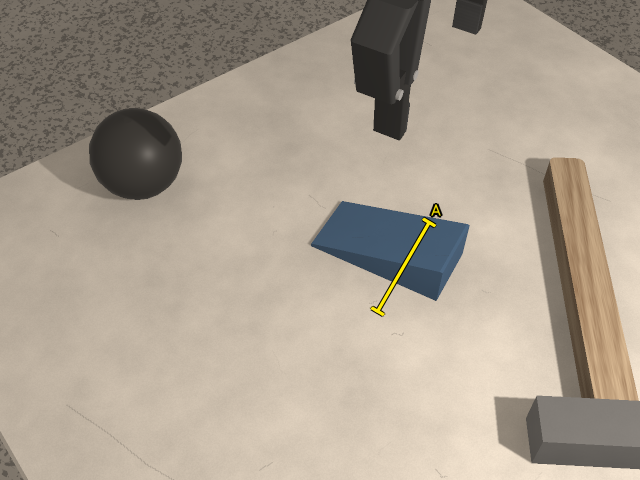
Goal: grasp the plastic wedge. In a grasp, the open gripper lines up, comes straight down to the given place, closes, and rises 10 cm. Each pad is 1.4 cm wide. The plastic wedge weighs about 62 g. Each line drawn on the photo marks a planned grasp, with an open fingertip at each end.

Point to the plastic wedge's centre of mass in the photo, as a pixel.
(405, 247)
